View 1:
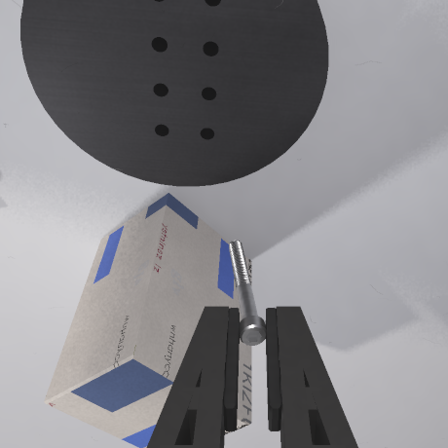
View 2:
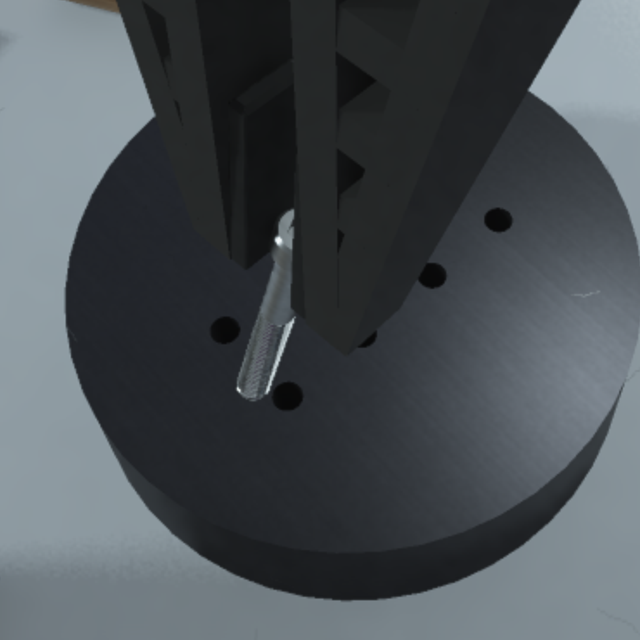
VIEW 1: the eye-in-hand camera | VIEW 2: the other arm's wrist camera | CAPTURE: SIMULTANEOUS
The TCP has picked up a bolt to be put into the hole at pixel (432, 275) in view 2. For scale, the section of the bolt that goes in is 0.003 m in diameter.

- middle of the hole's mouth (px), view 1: [210, 48]
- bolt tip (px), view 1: [235, 245]
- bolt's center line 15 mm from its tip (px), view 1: [244, 291]
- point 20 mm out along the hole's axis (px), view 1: [203, 90]
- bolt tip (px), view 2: [252, 386]
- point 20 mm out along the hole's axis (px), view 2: [435, 187]
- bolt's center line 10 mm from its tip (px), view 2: [270, 334]
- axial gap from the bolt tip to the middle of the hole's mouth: 30 mm
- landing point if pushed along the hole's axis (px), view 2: [279, 498]
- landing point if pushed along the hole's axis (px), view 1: [238, 162]
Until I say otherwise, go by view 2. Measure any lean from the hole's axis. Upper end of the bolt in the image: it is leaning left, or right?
right
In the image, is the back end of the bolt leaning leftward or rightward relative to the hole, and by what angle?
Rightward, 14.2°
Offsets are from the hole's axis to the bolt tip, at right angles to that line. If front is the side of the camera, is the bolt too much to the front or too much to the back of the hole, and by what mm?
Too much to the front, 26 mm.
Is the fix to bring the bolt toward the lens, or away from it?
Away from the lens, 26 mm.
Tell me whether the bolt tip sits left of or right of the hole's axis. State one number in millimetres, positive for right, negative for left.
-19
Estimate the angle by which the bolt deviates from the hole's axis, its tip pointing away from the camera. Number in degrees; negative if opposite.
-1.5
